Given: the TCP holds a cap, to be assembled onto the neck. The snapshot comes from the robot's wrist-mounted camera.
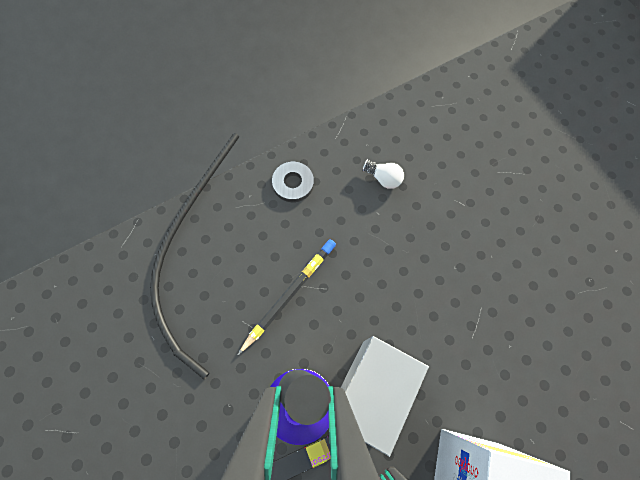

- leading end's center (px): (297, 390)
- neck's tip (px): (297, 412)
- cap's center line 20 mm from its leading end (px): (304, 396)
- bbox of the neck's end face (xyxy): [284, 399, 309, 425]
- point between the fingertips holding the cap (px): (304, 391)
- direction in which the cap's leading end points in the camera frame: [-0.20, 0.23, 0.95]

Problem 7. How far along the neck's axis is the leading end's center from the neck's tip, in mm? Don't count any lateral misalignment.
Unclear when looking along the axis: roughly 0 to 23 mm. A side view would help.
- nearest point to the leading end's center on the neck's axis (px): (295, 415)
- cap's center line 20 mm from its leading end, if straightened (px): (295, 392)

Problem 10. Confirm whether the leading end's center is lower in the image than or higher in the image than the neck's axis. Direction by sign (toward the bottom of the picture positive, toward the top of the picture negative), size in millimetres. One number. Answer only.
-10.9

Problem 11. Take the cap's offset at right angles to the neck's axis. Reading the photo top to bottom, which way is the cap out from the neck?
Toward the top

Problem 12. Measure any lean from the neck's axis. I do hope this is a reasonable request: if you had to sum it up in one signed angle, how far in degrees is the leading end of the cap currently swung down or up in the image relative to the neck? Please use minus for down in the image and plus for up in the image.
+4°

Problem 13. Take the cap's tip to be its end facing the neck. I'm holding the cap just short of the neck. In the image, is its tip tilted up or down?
Up

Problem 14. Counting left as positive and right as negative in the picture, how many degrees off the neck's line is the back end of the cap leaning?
-10°
